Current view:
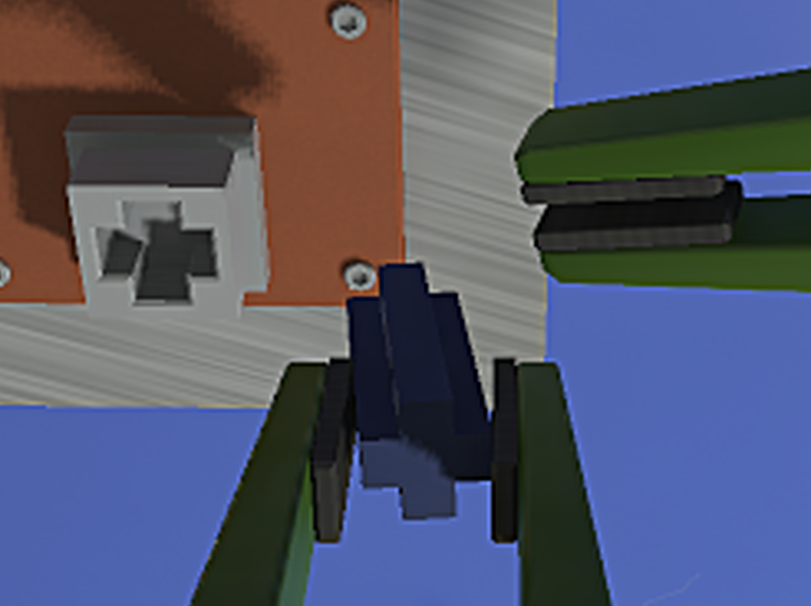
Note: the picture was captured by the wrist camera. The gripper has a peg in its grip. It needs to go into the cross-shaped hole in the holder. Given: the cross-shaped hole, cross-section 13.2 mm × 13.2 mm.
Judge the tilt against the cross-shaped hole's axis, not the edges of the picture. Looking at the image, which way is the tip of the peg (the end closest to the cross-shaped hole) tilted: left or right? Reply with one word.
left

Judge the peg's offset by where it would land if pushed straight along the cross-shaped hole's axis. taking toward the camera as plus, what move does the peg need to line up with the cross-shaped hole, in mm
-10.3 mm

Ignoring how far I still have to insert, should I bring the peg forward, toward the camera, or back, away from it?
I should bring it back.

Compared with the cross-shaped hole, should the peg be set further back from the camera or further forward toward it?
Further back

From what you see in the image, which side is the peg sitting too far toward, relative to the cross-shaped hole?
The right

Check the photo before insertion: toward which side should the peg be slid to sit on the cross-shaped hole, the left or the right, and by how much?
The left, 27.6 mm

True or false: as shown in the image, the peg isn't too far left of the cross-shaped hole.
True

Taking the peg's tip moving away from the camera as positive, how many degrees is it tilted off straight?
12°
